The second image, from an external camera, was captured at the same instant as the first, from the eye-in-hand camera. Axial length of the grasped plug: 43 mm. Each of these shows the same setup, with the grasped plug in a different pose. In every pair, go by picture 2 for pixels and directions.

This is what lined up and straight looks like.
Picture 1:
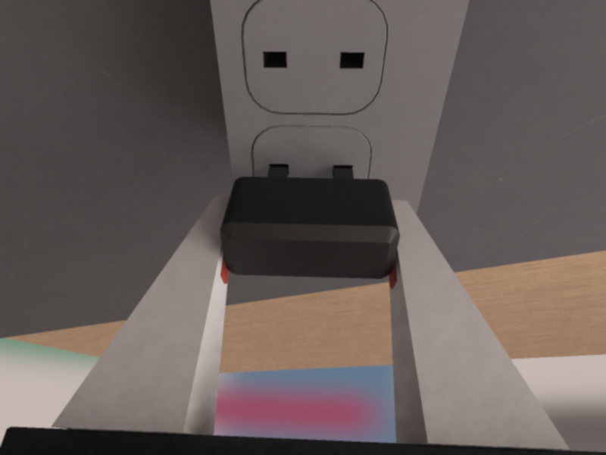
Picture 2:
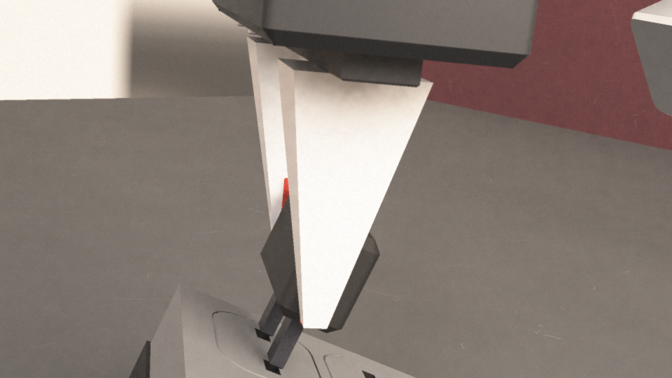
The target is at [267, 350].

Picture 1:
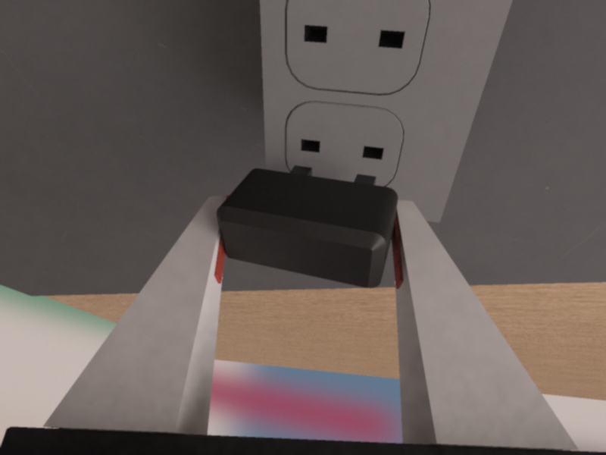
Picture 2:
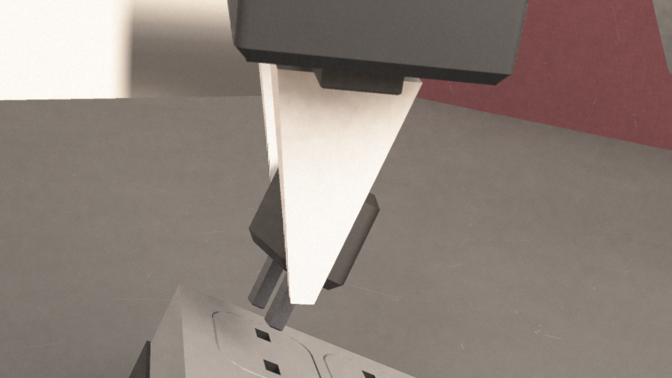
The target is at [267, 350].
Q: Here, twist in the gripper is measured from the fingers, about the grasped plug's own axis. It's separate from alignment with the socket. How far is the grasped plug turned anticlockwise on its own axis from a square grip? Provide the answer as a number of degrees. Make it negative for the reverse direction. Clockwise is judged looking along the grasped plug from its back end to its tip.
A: 1
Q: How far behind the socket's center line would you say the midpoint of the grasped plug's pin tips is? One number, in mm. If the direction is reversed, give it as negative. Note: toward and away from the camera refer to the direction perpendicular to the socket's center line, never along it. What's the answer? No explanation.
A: -0.6
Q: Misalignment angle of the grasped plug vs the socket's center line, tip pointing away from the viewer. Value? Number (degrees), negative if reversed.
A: -8
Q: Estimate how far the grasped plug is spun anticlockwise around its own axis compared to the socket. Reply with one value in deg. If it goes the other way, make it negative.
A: 3
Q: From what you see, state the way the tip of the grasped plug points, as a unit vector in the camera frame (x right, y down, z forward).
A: [-0.44, 0.90, -0.01]

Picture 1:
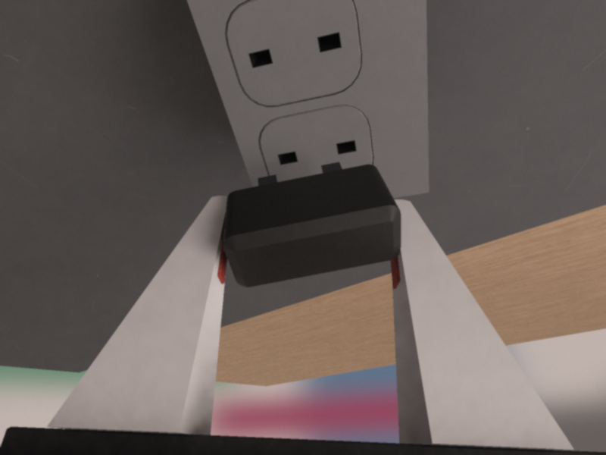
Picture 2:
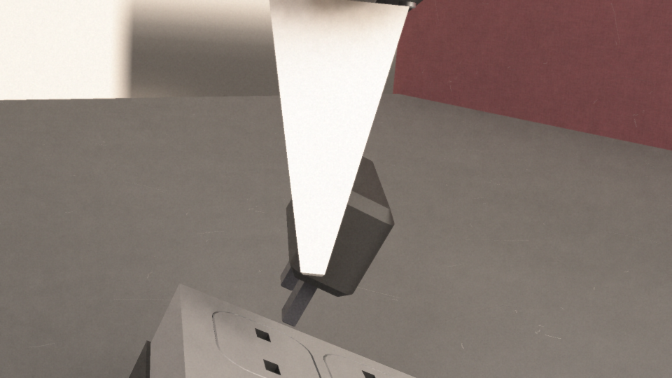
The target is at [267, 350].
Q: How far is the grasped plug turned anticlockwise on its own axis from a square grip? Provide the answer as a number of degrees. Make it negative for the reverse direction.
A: 10
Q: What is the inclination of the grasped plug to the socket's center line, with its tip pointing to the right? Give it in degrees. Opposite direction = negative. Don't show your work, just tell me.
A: -3
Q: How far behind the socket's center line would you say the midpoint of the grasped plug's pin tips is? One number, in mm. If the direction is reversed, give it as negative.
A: 5.9
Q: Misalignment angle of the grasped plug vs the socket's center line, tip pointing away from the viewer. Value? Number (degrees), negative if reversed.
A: 8
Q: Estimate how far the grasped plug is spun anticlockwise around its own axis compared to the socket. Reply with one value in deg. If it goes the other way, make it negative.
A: -3
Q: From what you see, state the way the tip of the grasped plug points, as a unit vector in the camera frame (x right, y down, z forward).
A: [-0.48, 0.84, 0.26]

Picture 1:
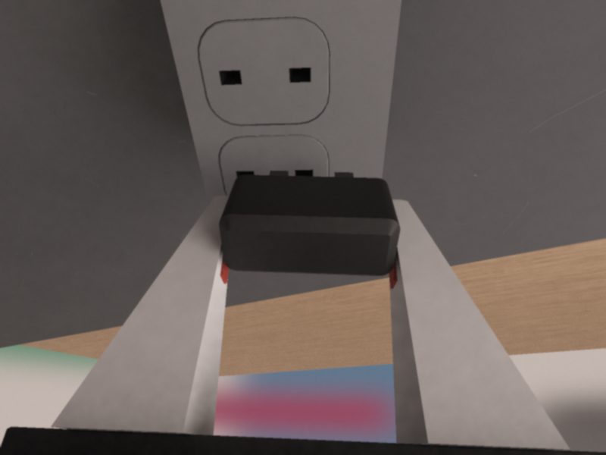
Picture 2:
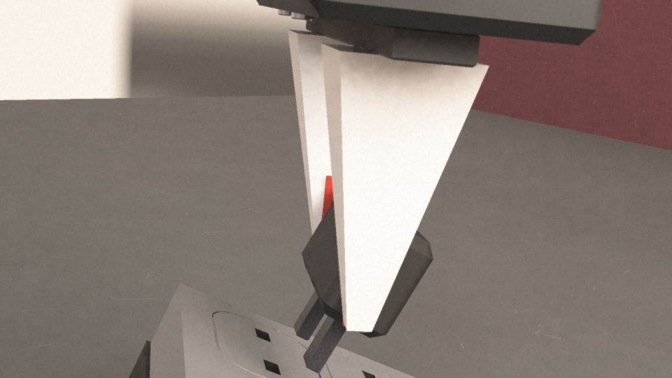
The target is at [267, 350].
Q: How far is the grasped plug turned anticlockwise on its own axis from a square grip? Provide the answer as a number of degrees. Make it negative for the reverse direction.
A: 0
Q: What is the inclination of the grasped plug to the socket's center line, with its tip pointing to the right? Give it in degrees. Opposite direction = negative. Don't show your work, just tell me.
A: -4
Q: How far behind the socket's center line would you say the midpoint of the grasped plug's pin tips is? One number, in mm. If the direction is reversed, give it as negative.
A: -11.7
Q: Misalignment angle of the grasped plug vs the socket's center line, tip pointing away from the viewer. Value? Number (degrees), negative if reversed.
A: -2
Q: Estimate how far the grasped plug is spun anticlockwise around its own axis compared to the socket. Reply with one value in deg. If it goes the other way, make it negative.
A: -3
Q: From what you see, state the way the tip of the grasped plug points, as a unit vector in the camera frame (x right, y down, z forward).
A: [-0.51, 0.85, 0.10]

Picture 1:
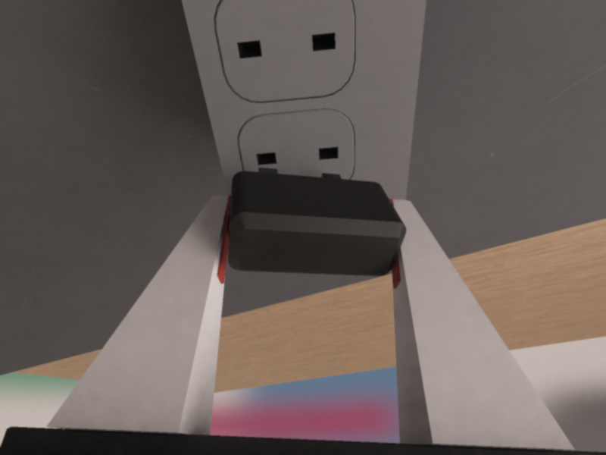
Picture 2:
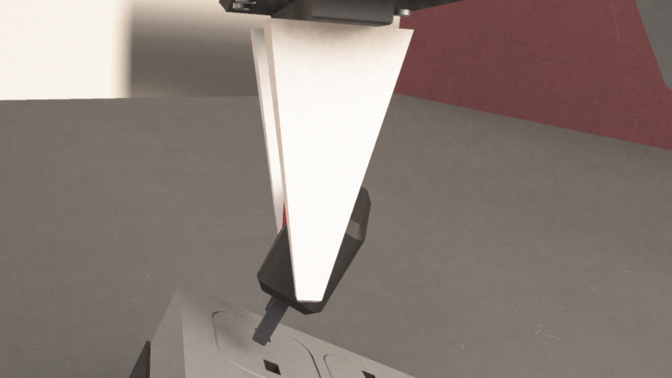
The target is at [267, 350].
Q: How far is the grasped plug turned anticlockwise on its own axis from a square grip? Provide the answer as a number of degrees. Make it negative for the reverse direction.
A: -9
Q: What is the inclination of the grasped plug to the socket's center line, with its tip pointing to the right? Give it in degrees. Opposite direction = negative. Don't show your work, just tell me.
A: -4
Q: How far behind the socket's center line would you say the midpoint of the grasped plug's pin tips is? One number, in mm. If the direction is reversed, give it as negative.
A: -1.1
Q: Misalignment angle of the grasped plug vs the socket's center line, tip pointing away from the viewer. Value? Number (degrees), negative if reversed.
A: 6
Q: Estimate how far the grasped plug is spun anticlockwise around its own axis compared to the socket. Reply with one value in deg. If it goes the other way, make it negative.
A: -14
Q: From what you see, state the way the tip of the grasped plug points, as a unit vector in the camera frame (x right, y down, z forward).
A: [-0.49, 0.84, 0.22]

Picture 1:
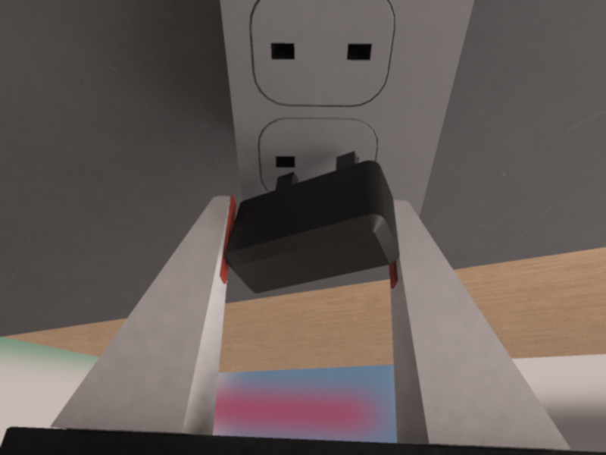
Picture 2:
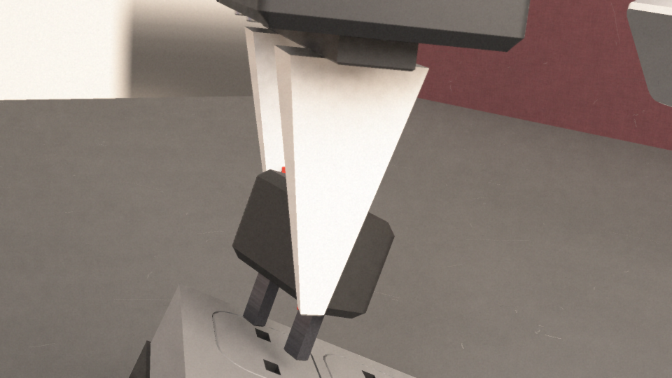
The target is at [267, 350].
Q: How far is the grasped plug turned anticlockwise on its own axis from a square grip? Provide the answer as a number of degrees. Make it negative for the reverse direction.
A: 26
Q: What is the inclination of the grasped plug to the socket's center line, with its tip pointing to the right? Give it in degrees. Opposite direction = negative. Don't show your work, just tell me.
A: 6
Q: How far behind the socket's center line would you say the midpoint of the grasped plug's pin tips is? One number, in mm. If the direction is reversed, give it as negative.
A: 0.0
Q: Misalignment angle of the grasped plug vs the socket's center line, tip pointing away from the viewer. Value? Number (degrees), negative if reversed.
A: -1
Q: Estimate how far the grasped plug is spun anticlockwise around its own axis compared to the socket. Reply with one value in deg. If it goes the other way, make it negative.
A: 25
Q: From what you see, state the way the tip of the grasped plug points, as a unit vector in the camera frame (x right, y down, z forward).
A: [-0.34, 0.93, 0.10]
